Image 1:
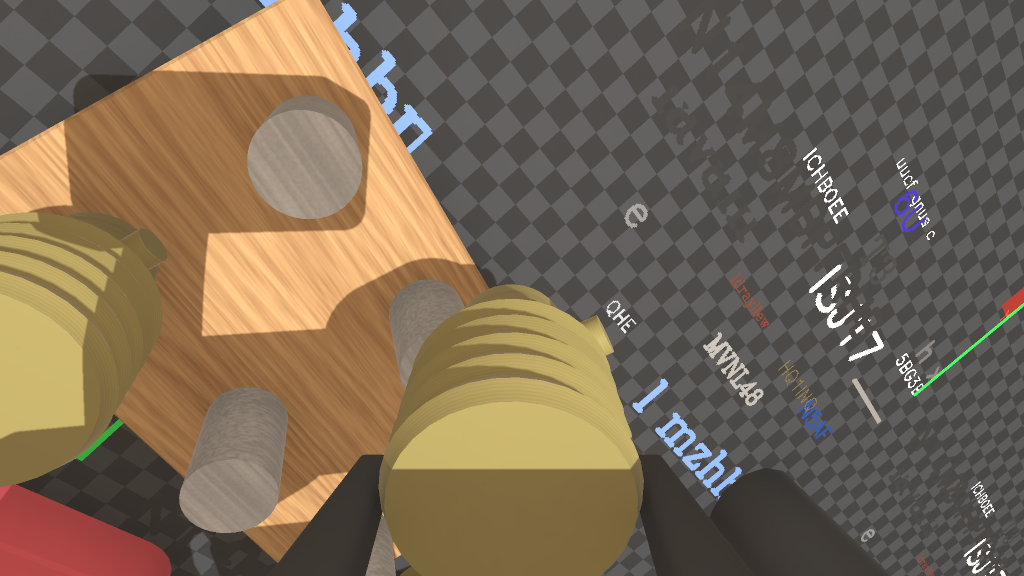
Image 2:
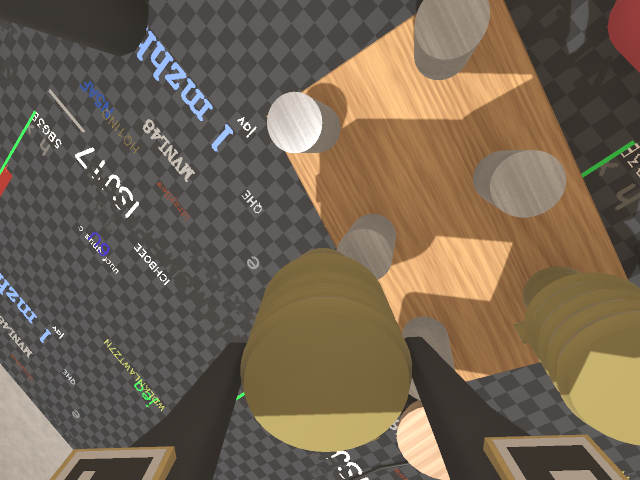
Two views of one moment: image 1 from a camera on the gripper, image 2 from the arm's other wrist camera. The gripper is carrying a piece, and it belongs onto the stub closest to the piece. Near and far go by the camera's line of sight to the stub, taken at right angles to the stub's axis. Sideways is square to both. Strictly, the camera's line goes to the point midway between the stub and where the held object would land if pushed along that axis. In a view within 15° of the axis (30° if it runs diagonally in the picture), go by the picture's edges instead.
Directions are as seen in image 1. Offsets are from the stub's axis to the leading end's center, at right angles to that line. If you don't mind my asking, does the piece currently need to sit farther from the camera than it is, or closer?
farther

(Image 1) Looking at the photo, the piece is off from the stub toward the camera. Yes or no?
Yes

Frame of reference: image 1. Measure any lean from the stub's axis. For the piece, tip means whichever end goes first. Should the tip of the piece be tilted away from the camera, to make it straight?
No

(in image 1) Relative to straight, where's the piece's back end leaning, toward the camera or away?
It's leaning toward the camera.

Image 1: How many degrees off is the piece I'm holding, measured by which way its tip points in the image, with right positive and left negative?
14°

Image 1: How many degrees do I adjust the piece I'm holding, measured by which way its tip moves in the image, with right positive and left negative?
-14°

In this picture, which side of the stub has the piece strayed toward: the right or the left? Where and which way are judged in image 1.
It has strayed toward the right.
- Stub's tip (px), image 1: (445, 369)
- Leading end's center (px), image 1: (511, 334)
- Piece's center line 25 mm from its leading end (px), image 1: (511, 380)
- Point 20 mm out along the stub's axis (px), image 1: (458, 409)
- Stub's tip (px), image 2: (363, 256)
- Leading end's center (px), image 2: (322, 278)
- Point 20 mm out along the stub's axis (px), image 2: (356, 272)
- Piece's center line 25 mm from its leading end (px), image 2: (323, 305)
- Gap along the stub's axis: 4 mm
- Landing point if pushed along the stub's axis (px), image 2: (325, 275)
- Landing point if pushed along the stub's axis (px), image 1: (507, 328)

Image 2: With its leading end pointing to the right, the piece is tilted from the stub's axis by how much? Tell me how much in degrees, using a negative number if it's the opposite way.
-14

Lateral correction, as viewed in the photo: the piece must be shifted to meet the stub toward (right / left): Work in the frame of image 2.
Right
